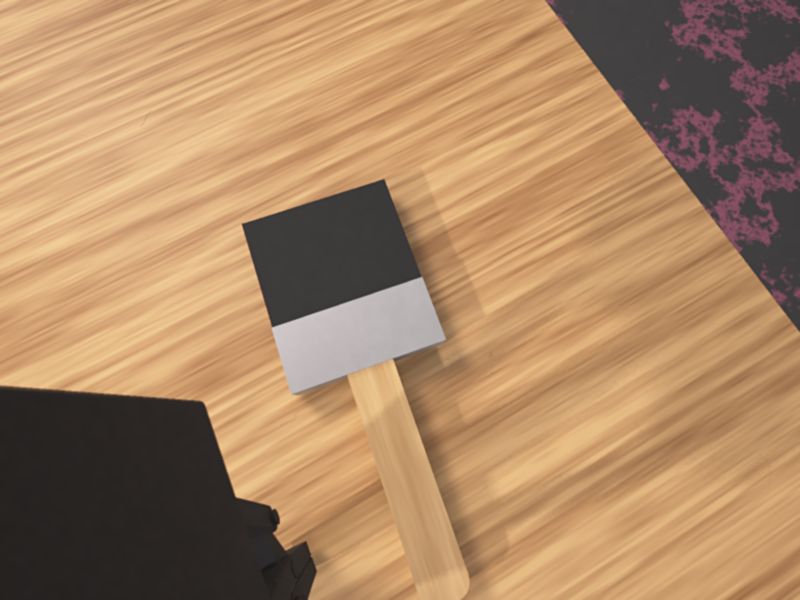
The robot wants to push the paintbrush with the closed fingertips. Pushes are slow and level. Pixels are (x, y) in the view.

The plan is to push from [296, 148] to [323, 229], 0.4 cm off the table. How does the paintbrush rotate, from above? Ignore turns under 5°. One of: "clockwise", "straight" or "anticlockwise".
straight
